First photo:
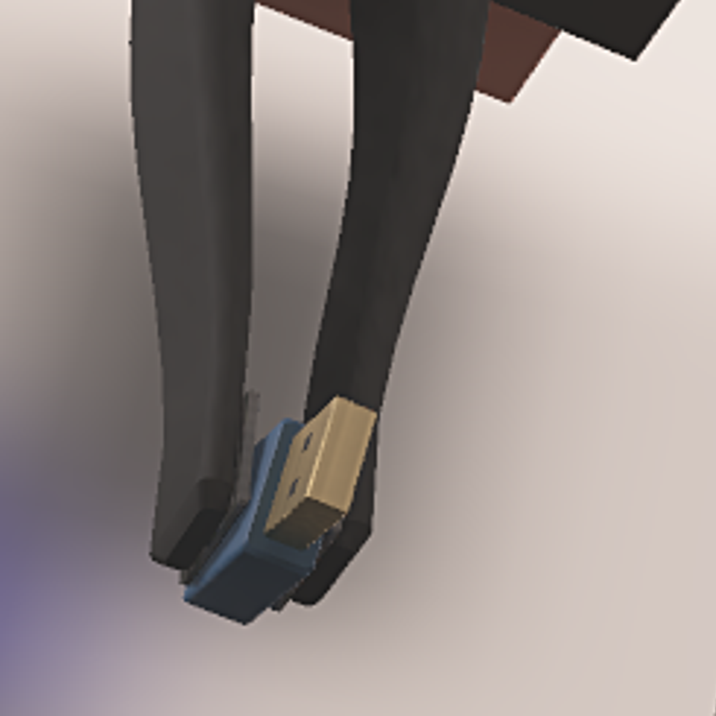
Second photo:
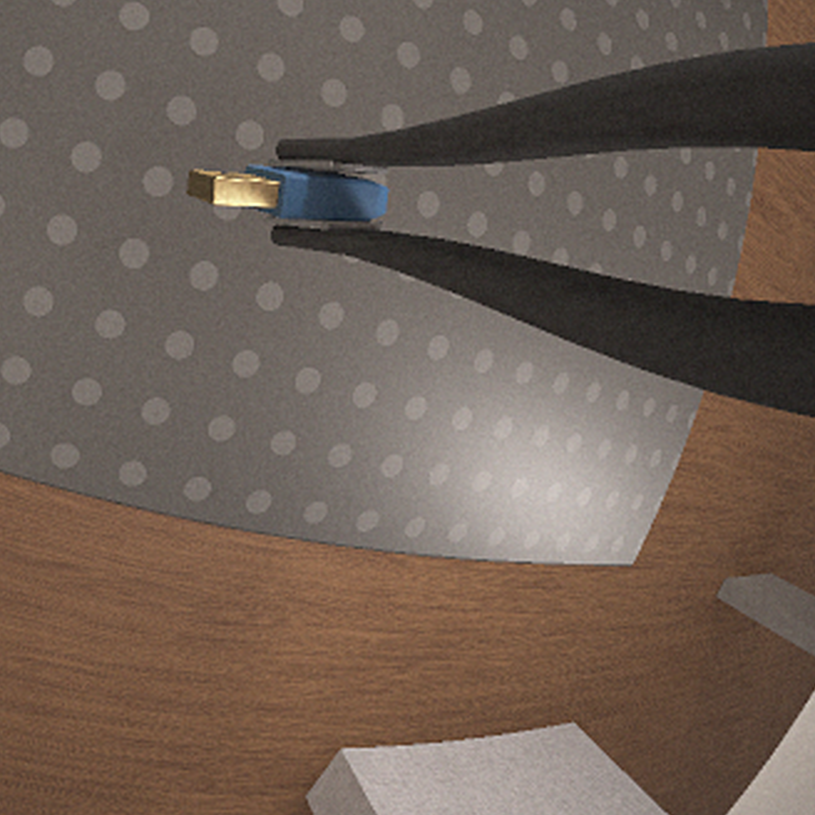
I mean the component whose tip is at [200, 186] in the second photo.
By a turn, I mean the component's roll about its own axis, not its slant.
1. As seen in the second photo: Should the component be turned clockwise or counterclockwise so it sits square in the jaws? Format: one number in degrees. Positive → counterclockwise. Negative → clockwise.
+6
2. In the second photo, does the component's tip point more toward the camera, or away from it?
Toward
